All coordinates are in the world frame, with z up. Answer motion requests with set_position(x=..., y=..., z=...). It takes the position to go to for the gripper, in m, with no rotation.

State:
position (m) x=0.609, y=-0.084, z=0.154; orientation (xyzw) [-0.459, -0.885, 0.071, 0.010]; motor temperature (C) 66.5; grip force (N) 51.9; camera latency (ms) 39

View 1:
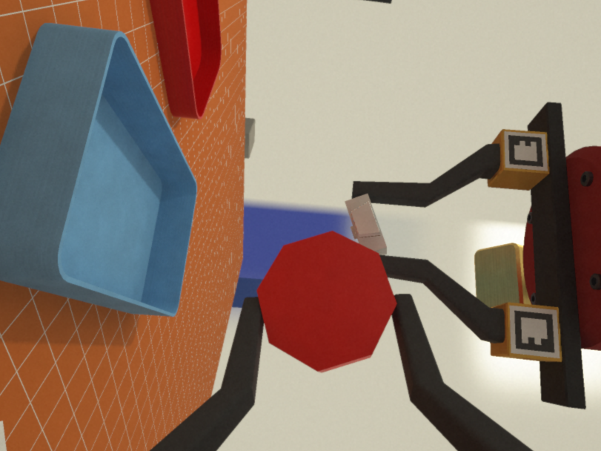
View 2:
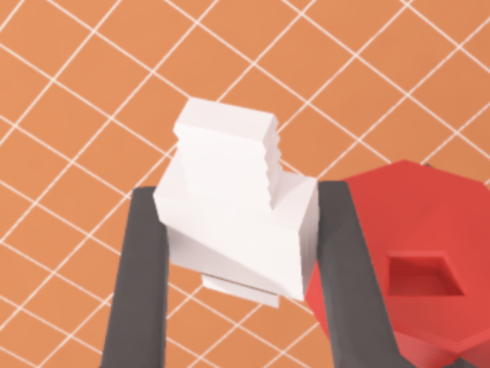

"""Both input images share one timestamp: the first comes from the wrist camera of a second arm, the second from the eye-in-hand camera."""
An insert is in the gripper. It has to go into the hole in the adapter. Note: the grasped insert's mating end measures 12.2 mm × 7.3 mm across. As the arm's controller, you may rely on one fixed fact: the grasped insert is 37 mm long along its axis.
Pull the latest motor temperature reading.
66.5 C
